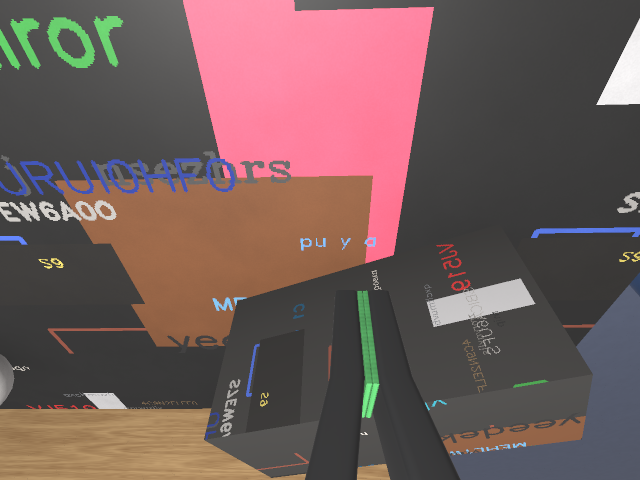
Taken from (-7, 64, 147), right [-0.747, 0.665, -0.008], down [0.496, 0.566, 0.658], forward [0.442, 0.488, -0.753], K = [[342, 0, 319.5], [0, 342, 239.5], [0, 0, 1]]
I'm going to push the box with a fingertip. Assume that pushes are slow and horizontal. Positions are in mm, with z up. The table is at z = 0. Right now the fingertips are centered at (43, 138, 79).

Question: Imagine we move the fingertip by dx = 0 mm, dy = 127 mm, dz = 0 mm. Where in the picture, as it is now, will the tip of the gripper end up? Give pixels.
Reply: (514, 428)

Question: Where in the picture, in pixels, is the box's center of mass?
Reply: (379, 358)

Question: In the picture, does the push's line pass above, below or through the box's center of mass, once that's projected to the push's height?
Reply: Above it

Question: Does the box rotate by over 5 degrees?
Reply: Yes.
